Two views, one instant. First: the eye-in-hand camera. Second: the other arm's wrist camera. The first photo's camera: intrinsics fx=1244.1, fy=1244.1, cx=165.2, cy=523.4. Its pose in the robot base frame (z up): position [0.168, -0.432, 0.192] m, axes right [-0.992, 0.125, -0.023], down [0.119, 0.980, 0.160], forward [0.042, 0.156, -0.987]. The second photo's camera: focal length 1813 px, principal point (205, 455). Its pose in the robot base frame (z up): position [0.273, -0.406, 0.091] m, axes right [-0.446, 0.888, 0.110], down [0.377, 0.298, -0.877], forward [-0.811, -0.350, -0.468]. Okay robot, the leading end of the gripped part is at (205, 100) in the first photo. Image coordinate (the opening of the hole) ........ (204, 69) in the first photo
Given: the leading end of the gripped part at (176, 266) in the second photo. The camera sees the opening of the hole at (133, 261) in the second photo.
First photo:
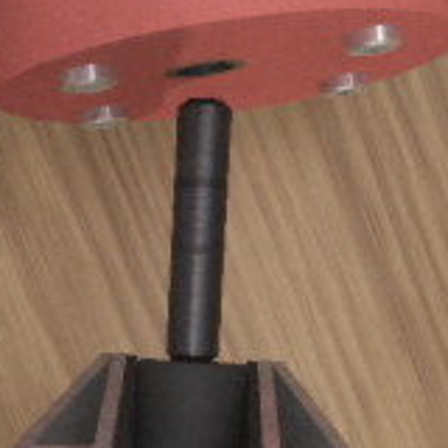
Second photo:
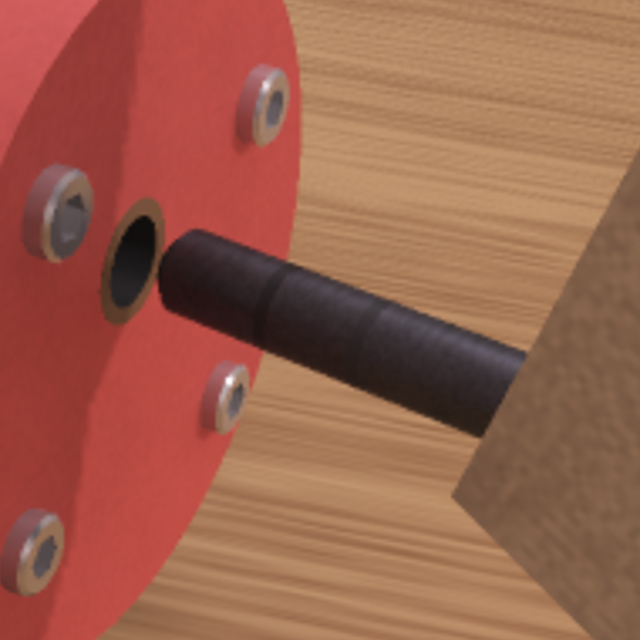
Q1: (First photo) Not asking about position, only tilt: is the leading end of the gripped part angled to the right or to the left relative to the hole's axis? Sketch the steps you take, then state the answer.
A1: Leading end at (205, 100)
30 mm back along its center line: (191, 362)
If it were straight, that would be at (235, 360)
The difference has a component of 43.3 px to the left
At about 8.38 px/mm, that's 43.3 / 8.38 = 5.2 mm
Its back end leans asin(5.2 / 30) = 10° that way, so its leading end points to the right
=> right
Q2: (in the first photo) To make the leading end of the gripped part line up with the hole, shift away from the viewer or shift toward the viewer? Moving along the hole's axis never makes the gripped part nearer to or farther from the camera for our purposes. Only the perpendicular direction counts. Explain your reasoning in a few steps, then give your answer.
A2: The first photo: leading end at (205, 100), hole at (204, 69)
The second photo: leading end at (176, 266), hole at (133, 261)
Let g be the gap along the axis, d the offset away from the first photo's camera, and s the offset to the right in the first photo
s ≈ -0.4 mm
In the first photo it looks 3.4 mm out along the axis: 0.98 g + 0.19 d = 3.4
In the second photo it looks -0.5 mm across the axis (down is positive): 0.9 d - 0.44 s = -0.5
Solving: g = 3.6 mm, d = -0.8 mm
=> away
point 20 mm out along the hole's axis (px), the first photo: (225, 244)
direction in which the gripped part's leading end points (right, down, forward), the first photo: [0.05, -0.99, -0.16]
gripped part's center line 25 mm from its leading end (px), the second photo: (480, 386)
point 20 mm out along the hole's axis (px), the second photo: (387, 337)
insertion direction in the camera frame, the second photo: [-0.89, -0.30, 0.35]
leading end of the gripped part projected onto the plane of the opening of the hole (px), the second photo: (131, 253)
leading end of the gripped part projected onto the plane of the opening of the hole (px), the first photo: (201, 68)
